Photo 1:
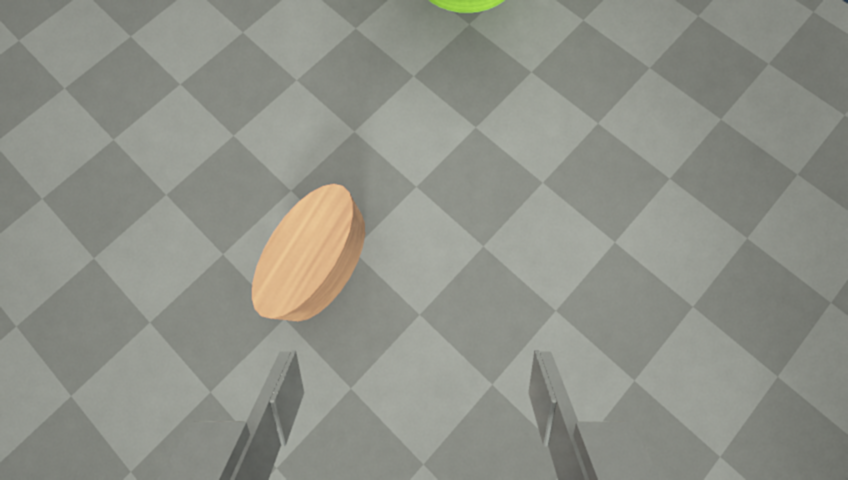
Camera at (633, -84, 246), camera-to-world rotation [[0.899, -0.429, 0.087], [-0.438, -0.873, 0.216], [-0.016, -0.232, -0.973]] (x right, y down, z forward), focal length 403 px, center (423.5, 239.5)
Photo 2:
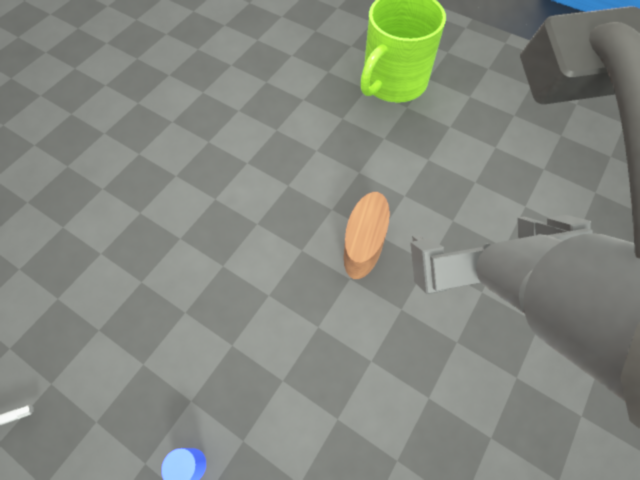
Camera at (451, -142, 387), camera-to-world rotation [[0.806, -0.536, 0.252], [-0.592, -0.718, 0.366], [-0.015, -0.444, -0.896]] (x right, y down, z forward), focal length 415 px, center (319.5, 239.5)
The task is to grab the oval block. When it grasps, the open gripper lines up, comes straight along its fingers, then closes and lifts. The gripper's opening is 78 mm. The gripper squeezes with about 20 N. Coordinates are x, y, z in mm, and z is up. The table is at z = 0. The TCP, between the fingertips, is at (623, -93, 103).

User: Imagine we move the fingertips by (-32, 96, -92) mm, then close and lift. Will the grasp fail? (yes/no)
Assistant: no
